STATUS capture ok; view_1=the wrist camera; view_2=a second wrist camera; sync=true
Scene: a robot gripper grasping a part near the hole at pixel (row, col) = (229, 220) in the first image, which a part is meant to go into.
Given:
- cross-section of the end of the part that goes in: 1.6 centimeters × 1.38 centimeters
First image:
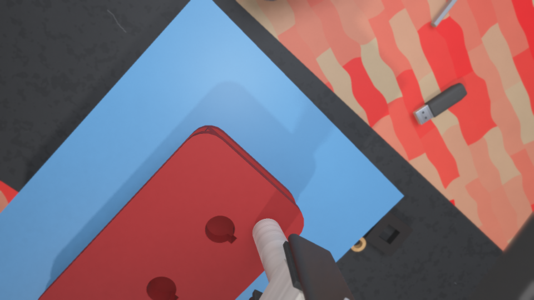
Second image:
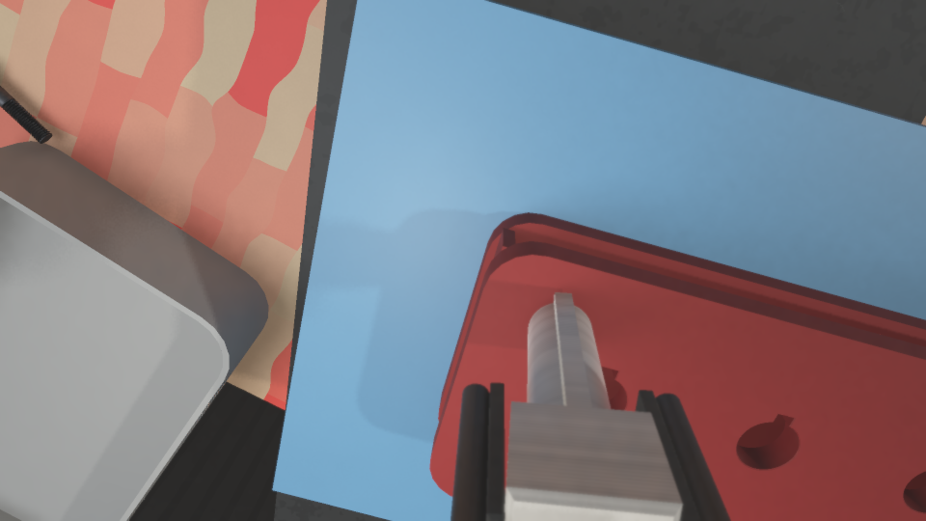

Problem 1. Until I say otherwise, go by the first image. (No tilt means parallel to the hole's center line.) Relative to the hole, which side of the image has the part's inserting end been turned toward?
Left
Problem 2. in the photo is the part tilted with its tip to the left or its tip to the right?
left
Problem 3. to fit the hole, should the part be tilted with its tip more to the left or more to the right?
right
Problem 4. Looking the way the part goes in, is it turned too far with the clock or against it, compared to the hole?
Against it
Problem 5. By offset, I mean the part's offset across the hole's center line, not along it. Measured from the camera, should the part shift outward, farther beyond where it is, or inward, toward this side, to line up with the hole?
Inward
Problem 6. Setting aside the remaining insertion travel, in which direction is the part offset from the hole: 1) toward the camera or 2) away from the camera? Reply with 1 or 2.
2
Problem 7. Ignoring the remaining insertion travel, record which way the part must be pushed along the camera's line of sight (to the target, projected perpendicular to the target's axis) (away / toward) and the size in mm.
Toward, 2.4 mm
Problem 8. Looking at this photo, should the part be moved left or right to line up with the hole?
It should be moved left.
